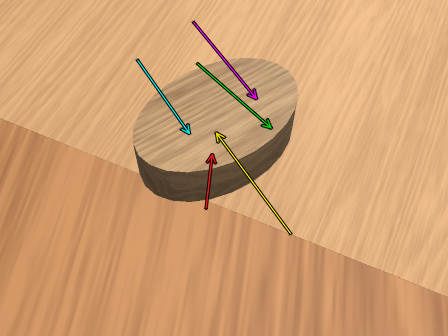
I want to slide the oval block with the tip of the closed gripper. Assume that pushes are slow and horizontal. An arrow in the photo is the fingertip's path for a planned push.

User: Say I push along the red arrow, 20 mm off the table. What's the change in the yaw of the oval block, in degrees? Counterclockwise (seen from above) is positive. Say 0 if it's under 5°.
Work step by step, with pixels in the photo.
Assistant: The push goes from (206, 208) to (212, 154).
In the photo, it goes mostly up.
The center of mass is at (217, 128). Projected to the push's height, it's at (217, 122).
The push's line passes through the center of mass.
Pushing up, through the center of mass, slides it with almost no turn.
Answer: 0
